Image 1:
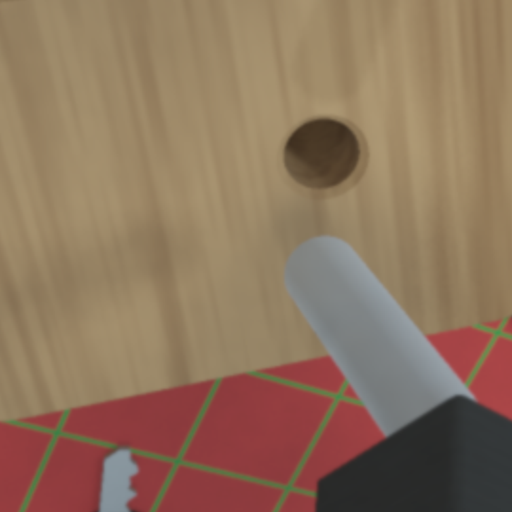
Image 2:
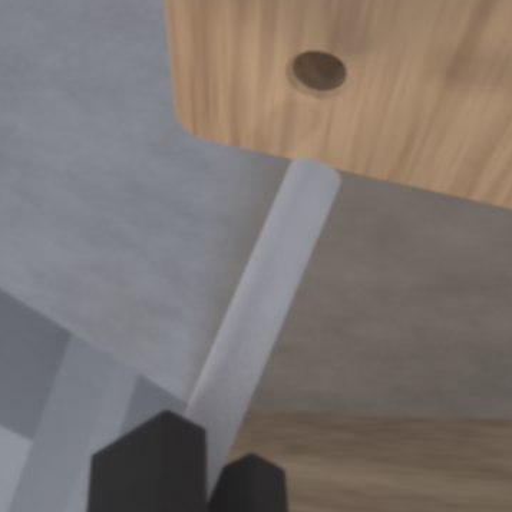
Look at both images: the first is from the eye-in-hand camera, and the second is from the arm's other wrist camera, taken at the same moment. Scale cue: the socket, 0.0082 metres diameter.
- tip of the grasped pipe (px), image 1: [321, 272]
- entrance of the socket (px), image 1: [323, 157]
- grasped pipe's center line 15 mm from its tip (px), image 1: [369, 336]
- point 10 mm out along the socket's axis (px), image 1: [341, 202]
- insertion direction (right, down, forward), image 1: [-0.27, -0.59, 0.76]
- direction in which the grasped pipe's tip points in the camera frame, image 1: [-0.38, -0.46, 0.81]
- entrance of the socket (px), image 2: [318, 75]
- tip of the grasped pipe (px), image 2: [315, 173]
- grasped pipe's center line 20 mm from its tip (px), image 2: [261, 302]
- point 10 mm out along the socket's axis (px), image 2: [301, 131]
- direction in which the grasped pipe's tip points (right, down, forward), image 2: [0.39, -0.92, 0.10]
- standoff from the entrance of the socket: 17.9 mm
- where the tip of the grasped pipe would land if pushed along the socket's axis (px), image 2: [346, 68]
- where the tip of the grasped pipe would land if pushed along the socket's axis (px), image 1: [290, 186]
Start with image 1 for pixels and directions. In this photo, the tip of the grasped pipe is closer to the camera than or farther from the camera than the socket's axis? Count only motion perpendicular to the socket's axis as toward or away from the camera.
farther
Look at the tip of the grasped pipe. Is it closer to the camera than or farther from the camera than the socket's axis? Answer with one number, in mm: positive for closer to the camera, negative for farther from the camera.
-1.8
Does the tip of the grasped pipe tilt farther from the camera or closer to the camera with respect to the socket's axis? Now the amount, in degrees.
5.6 degrees farther
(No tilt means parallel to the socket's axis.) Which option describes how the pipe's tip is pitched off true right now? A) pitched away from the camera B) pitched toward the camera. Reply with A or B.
A
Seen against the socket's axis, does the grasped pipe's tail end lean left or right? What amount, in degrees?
8.0 degrees right
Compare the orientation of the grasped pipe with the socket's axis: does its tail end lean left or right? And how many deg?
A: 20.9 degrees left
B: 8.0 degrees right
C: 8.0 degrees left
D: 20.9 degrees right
B
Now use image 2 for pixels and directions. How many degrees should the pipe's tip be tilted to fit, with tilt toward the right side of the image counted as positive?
-6.1°
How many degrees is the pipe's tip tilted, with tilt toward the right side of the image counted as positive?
6.1°
